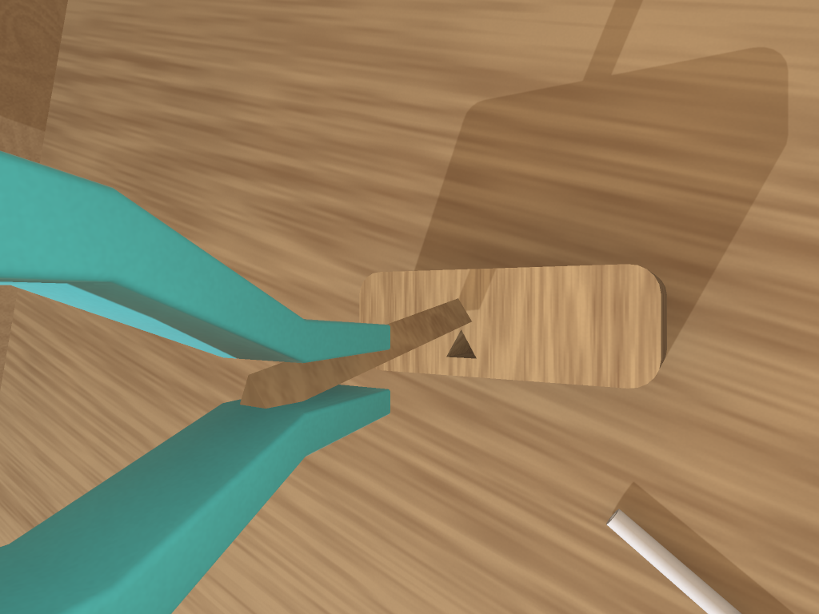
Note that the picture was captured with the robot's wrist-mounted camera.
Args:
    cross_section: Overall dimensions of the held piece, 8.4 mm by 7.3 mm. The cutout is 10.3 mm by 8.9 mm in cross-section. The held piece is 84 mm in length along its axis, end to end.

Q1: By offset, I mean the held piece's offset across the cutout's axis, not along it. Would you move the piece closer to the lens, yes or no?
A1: No
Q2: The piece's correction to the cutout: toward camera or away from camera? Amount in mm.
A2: Away from camera, 1.8 mm.
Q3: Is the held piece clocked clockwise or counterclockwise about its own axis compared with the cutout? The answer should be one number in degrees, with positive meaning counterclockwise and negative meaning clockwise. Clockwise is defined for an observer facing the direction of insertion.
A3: 0
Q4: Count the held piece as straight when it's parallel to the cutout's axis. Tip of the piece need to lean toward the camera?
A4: No
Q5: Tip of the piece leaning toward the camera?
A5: Yes
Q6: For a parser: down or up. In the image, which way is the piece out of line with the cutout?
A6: up
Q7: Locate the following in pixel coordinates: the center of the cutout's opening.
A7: (461, 348)
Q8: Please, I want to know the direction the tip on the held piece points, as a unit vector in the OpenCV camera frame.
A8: [0.53, -0.17, 0.83]
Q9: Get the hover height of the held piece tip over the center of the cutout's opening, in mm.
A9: 2.2
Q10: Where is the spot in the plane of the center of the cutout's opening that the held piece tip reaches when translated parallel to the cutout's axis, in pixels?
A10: (461, 313)
